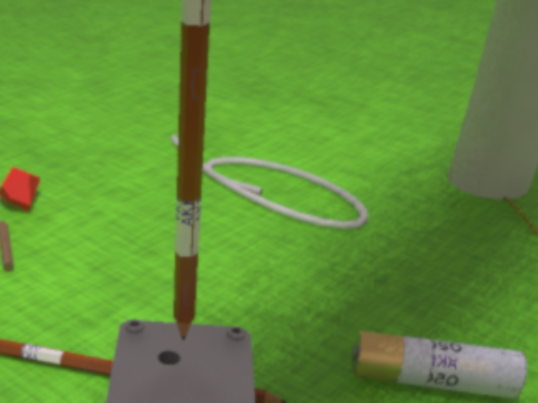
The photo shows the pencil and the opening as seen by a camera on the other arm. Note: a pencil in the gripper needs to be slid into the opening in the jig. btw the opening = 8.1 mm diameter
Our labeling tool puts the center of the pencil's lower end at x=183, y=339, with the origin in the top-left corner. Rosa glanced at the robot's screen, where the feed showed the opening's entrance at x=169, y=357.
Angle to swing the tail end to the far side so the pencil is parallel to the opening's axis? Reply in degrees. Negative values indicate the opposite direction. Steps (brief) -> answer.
Leading end at x=183, y=339
50 mm back along its center line: x=188, y=208
If it were straight, that would be at x=193, y=205
The difference has a component of 2.6 px to the near side
At about 1.51 px/mm, that's 2.6 / 1.51 = 1.7 mm
Its tail end leans asin(1.7 / 50) = 2° that way, so its leading end points to the far side
=> 2
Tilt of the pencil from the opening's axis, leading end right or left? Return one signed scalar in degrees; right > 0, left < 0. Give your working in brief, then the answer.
Leading end at x=183, y=339
50 mm back along its center line: x=188, y=208
If it were straight, that would be at x=193, y=205
The difference has a component of 4.9 px left
At about 3.36 px/mm, that's 4.9 / 3.36 = 1.5 mm
Its tail end leans asin(1.5 / 50) = 2° that way, so its leading end points right
=> 2
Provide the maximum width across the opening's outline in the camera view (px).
23 px
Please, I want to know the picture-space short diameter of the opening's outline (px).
14 px
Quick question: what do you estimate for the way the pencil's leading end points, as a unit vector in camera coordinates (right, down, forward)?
[0.00, 0.77, 0.64]
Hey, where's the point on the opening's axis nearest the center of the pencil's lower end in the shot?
x=170, y=339
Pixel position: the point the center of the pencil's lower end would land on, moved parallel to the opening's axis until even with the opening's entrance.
x=181, y=357
